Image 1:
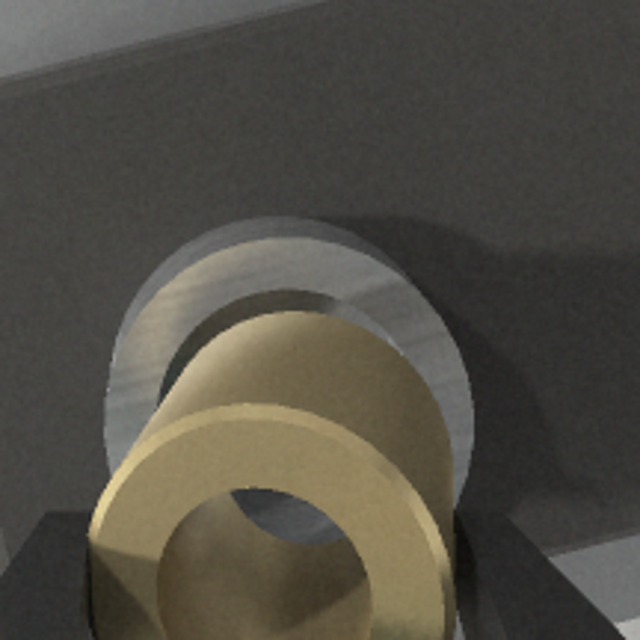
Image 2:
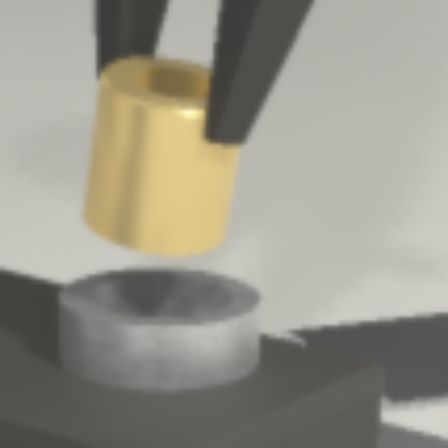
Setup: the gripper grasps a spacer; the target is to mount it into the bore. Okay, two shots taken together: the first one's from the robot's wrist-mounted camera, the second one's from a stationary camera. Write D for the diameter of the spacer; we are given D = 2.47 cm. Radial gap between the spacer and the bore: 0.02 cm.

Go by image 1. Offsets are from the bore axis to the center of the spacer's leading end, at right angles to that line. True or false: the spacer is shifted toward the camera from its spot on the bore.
True

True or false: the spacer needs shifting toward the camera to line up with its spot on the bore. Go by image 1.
False

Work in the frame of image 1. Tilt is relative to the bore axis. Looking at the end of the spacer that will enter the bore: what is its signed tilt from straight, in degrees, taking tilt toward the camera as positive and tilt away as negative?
-3°

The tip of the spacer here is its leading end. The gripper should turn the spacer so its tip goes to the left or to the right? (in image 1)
So the tip goes to the left.

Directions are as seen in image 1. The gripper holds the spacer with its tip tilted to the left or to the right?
The tip is tilted to the right.

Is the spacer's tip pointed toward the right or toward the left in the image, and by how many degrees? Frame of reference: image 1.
Toward the right, 11°
